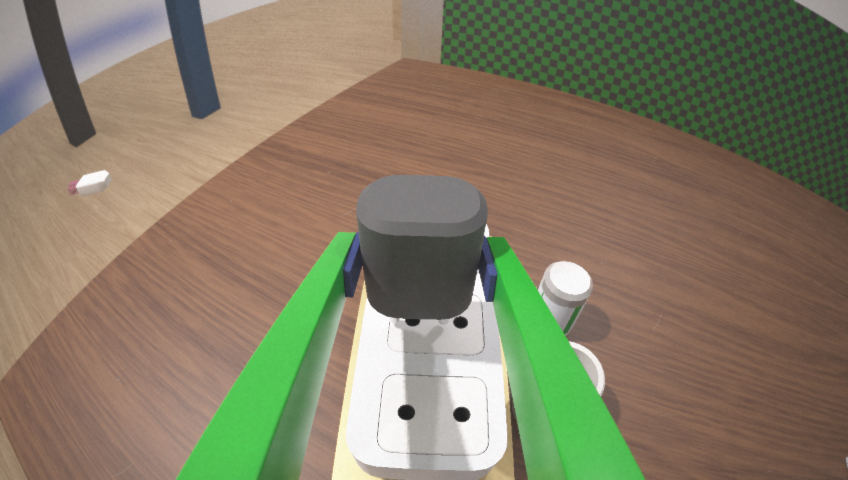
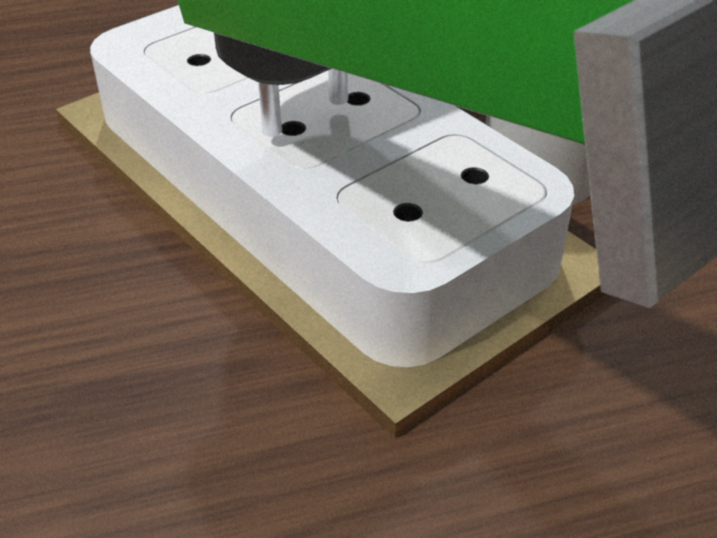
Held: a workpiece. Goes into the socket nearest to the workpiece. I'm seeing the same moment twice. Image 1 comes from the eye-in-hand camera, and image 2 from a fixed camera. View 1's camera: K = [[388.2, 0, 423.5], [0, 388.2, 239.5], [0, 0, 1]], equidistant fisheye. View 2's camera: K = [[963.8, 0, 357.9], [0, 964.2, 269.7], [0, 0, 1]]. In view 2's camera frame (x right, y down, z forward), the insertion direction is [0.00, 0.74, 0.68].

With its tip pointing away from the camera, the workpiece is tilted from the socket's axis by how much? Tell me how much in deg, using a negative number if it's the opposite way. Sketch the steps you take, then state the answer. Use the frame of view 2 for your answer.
If it were straight, the workpiece would be seen about 56° from end-on
It's seen about 56° from end-on
Its rear end leans 56 - 56 = 0°
Final answer: 0
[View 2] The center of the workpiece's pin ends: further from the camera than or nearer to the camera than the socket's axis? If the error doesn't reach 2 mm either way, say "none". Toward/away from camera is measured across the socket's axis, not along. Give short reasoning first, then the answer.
View 2: tip at (306, 116), socket at (325, 113)
View 1: tip at (418, 320), socket at (436, 321)
Let g be the gap along the axis, d the offset away from view 2's camera, and s the offset to the right in view 2
s ≈ -4.5 mm
In view 2 it looks -0.6 mm out along the axis: 0.83 g + 0.55 d + 0.01 s = -0.6
In view 1 it looks -6.9 mm across the axis (right is positive): 0.55 d + 0.84 s = -6.9
Solving: g = 3.1 mm, d = -5.7 mm
Final answer: Nearer
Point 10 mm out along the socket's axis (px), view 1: (438, 306)
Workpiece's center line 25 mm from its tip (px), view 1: (419, 278)
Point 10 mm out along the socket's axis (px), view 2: (324, 75)
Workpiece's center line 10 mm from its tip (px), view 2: (304, 77)
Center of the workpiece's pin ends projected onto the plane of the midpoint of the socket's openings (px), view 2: (306, 128)
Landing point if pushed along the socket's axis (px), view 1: (418, 324)
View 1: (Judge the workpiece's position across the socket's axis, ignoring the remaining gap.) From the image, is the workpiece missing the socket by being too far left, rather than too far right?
Yes
